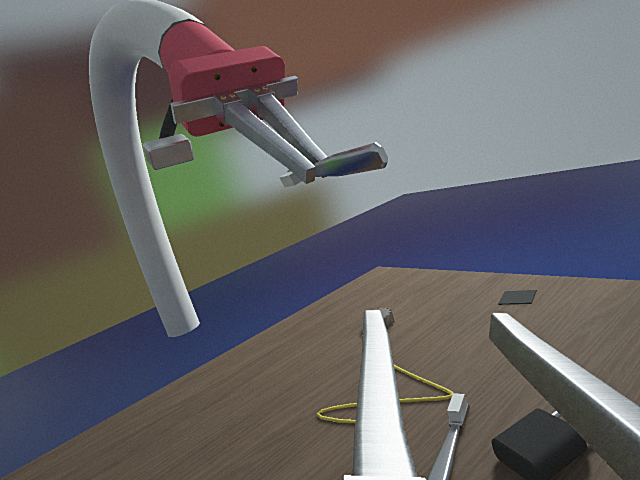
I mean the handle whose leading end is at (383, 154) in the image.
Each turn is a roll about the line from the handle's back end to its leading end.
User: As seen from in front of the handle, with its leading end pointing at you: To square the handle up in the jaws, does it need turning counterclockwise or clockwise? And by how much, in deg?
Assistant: Clockwise, 12°
